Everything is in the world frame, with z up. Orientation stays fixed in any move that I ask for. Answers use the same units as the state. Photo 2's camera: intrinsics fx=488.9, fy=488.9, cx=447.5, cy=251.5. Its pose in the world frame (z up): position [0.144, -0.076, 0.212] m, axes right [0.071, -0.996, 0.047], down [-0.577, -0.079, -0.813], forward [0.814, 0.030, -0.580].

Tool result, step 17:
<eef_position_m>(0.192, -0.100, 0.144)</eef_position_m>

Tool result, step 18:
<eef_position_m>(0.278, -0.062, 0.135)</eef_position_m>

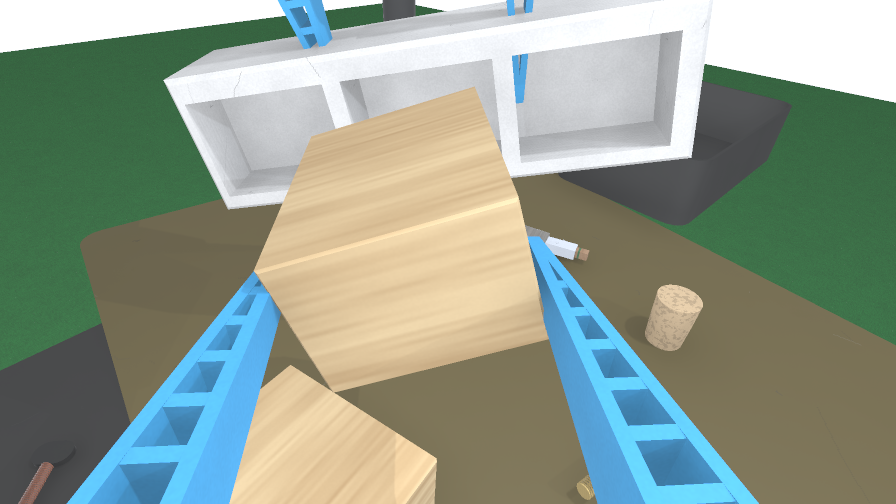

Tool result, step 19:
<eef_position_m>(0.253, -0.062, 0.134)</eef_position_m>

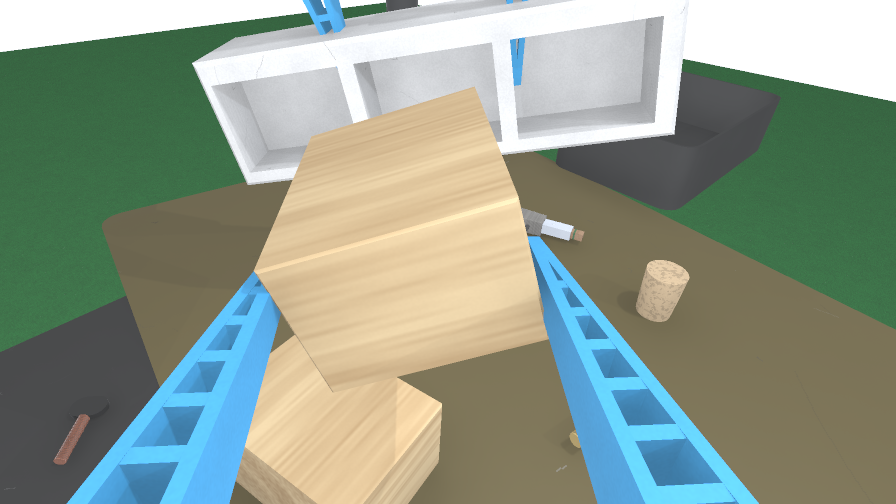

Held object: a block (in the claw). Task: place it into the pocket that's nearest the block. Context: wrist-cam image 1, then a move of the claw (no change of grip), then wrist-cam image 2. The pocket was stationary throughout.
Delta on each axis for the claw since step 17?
(0.061, 0.038, -0.010)
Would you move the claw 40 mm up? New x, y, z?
(0.253, -0.062, 0.174)
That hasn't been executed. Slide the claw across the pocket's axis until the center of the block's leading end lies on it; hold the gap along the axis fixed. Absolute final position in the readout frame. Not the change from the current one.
(0.253, -0.063, 0.136)
